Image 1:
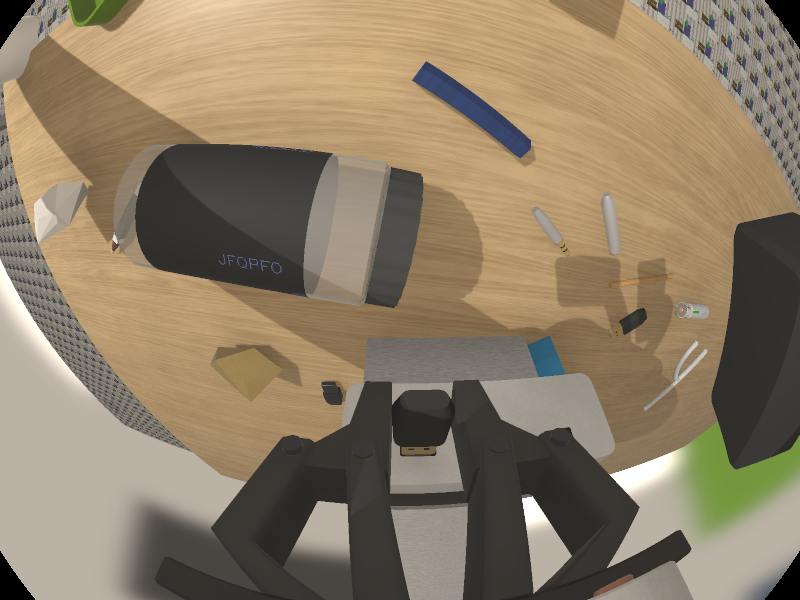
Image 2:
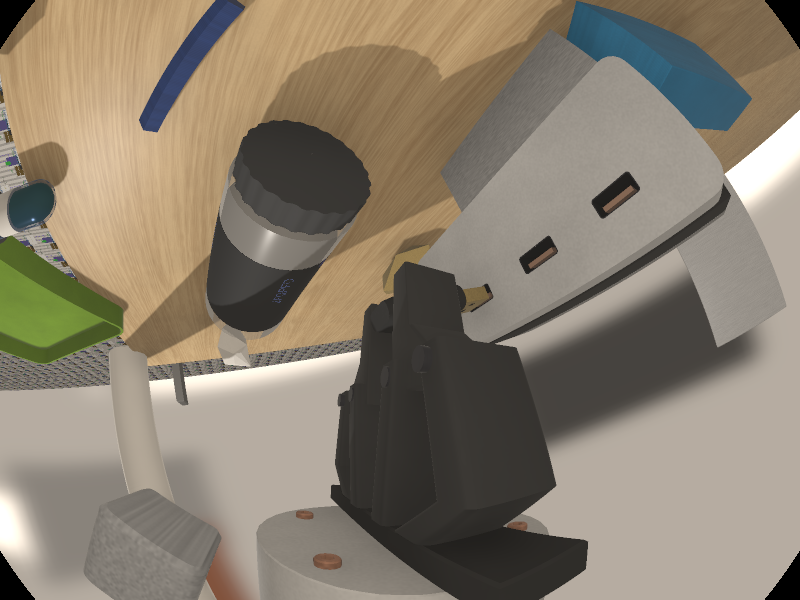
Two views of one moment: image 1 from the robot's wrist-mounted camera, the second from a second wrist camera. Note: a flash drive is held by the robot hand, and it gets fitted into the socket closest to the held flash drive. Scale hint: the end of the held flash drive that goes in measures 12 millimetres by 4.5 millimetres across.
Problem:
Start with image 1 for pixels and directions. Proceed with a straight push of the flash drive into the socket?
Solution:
Yes. It's lined up and straight, so guide it straight in.
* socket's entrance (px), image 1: [418, 449]
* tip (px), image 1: [418, 448]
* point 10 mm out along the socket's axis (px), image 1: [419, 439]
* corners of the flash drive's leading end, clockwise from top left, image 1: [401, 443], [434, 442], [434, 453], [401, 454]
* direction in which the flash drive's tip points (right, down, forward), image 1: [0.00, 0.76, 0.65]
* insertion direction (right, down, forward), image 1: [0.00, 0.76, 0.65]
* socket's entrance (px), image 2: [478, 298]
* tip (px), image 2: [476, 299]
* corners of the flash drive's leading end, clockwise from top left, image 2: [464, 300], [484, 285], [489, 297], [468, 312]
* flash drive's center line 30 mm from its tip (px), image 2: [402, 313]
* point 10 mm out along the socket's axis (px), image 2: [457, 302]
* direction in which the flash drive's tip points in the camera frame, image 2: [0.86, -0.13, 0.49]
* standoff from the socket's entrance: 1.2 mm
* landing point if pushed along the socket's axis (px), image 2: [478, 299]
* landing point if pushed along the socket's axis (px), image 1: [417, 449]
